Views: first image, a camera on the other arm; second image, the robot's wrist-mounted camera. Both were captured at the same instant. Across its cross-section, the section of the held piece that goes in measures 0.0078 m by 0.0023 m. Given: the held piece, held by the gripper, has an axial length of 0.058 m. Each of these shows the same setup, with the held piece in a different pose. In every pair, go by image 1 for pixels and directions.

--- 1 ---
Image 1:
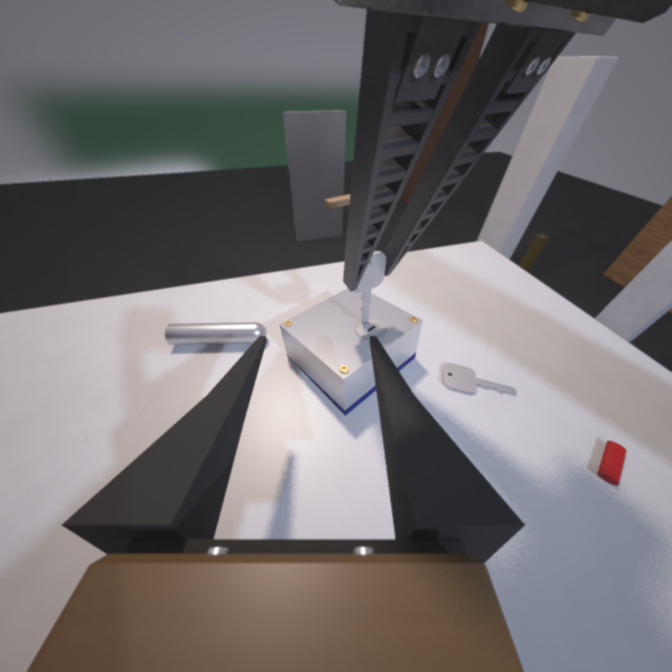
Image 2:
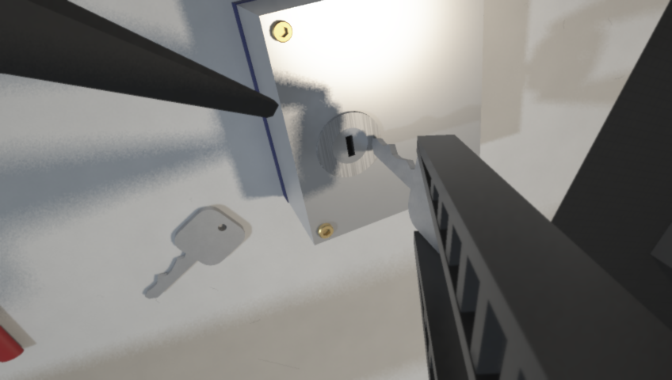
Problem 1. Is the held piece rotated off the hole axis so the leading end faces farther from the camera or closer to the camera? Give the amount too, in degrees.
Farther, 1.5°

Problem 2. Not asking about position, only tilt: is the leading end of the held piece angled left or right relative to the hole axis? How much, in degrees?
Left, 1.7°

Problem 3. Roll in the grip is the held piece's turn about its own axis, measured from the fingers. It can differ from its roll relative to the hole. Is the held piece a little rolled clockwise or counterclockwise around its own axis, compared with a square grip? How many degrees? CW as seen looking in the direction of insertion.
Clockwise, 9.9°

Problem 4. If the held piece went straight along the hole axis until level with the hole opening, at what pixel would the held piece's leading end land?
[363, 322]

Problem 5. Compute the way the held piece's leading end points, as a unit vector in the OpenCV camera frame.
[0.02, 0.72, 0.70]

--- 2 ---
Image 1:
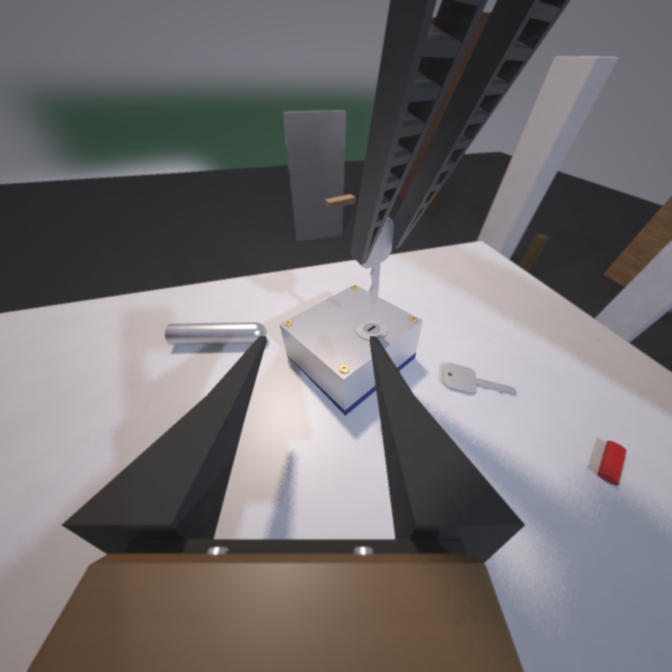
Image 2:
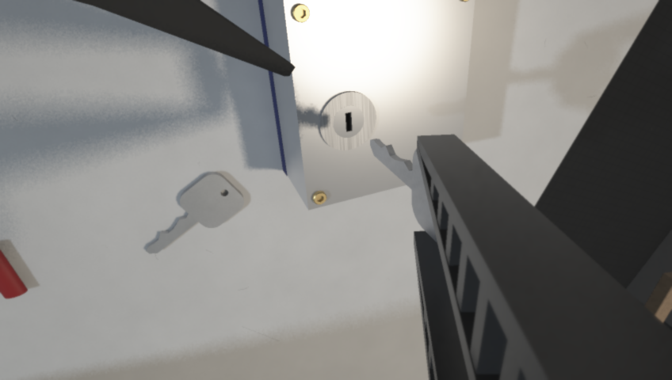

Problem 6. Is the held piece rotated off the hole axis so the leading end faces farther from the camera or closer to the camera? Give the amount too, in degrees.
0.0°

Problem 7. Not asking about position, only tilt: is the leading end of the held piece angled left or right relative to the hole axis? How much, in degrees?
Right, 0.1°

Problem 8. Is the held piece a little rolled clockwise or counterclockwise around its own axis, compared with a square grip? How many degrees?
0.0°

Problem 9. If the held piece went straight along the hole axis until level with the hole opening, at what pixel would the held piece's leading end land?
[371, 328]

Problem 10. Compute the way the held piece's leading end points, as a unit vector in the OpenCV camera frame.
[0.05, 0.74, 0.67]

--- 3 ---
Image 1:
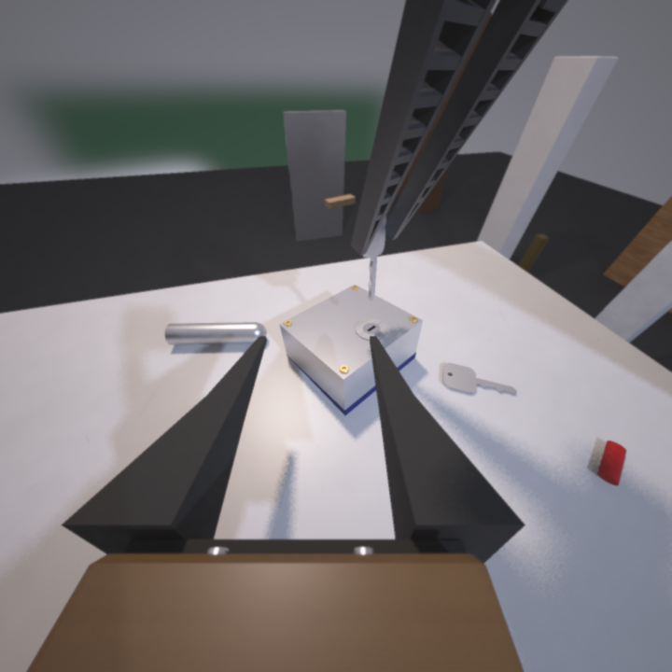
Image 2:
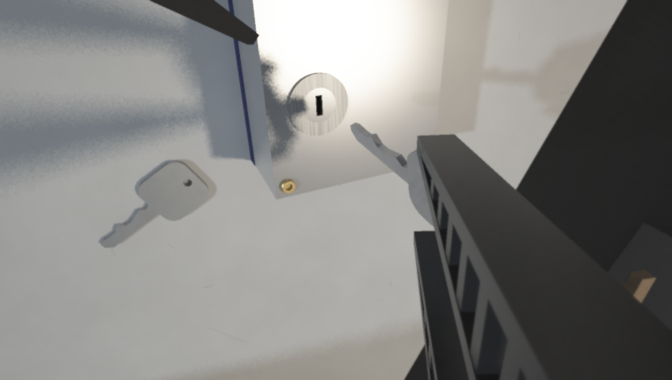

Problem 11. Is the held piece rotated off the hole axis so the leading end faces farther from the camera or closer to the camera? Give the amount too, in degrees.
Closer, 14.3°

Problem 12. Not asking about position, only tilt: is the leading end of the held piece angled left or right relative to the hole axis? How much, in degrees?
Left, 0.1°

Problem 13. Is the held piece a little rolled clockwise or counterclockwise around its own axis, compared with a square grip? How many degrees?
Counterclockwise, 14.2°

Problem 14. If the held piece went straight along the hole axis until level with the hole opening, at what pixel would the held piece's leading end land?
[369, 326]

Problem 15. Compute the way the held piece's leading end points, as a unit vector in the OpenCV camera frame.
[0.01, 0.88, 0.47]

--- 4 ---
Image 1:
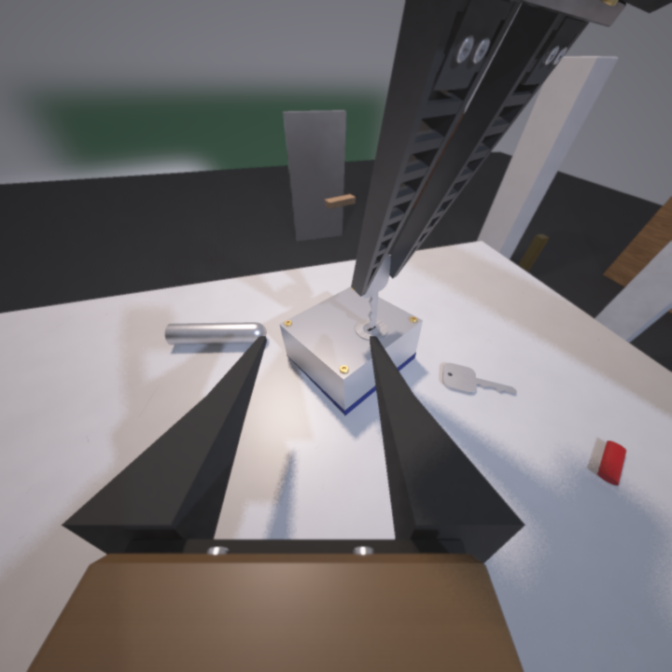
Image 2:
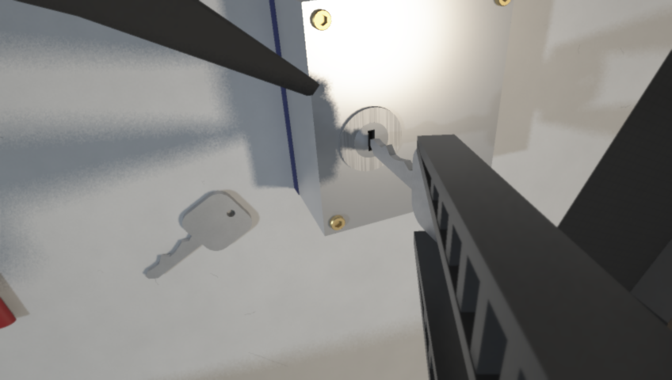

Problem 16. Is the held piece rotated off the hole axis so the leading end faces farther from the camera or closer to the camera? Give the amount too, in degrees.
0.0°

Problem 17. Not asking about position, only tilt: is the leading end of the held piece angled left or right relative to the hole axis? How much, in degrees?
0.0°

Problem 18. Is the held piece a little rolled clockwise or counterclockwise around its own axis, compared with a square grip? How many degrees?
0.0°

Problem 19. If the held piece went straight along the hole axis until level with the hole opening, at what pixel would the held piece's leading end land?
[371, 328]

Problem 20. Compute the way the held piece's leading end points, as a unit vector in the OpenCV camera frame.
[0.05, 0.74, 0.67]
